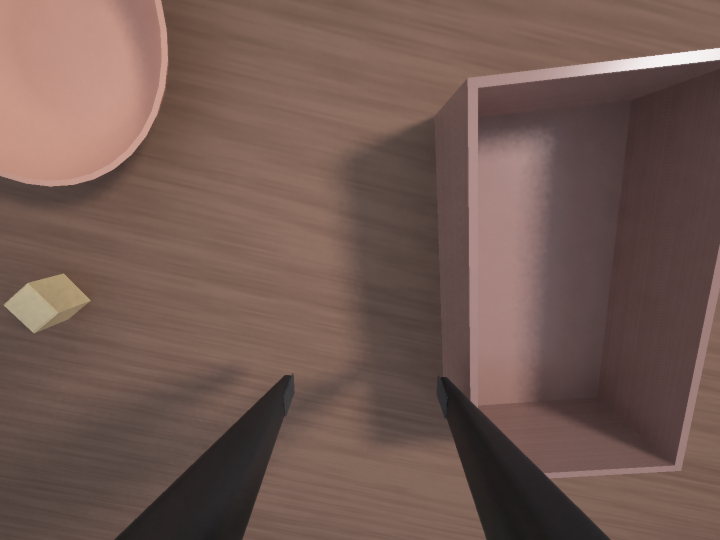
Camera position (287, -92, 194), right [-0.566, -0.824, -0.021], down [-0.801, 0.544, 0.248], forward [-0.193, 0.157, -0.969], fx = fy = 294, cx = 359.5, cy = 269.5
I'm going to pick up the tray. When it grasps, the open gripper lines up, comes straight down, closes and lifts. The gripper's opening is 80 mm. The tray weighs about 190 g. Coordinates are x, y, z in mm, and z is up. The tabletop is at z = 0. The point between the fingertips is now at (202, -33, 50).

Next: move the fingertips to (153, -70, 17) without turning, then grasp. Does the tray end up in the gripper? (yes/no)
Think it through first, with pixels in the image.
Open fingertips: (392, 379) and (510, 381)
Their height above the table: 17 mm
Way in: clear.
The fingers overlap it by 43 mm from their tips.
Width at the pads: 4 mm
Once gripped, the pads press on it head-on.
Weight: about 190 g
Center of mass: (544, 282), 86 mm horizontally from the middle of where it's gripped
The pads can hold that.
Answer: yes

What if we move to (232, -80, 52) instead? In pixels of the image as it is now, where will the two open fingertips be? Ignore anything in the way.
(329, 298) and (487, 300)

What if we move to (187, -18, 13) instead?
(303, 376) and (417, 378)

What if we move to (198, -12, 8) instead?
(288, 365) and (400, 366)

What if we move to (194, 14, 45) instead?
(242, 426) and (374, 428)
